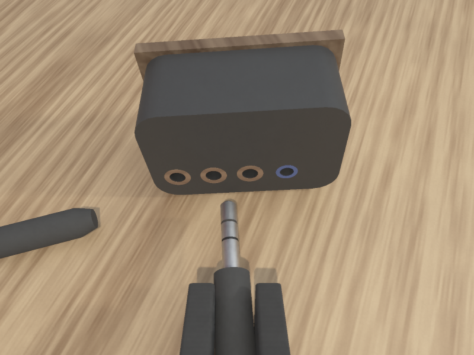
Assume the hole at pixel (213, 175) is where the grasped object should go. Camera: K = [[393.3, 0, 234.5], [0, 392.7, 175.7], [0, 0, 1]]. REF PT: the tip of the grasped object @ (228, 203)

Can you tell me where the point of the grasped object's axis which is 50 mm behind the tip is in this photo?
(234, 332)

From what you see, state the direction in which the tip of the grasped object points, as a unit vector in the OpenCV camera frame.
[-0.05, -0.80, 0.59]

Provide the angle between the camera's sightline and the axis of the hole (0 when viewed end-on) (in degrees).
54°

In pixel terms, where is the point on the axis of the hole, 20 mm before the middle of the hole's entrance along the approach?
(212, 217)

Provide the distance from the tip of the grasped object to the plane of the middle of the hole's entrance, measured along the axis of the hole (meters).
0.0129 m

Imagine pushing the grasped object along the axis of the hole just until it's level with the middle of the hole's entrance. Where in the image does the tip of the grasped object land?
(227, 177)

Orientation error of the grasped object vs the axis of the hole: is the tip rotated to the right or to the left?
Left

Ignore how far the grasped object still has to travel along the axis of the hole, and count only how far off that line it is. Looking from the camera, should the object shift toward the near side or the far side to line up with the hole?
Near side

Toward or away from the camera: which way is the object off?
Away from the camera

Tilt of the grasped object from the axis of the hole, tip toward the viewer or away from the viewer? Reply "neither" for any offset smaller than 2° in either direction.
neither

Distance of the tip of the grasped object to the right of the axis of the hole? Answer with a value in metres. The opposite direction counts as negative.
0.0060

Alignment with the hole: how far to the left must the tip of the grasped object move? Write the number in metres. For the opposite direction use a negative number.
0.0060
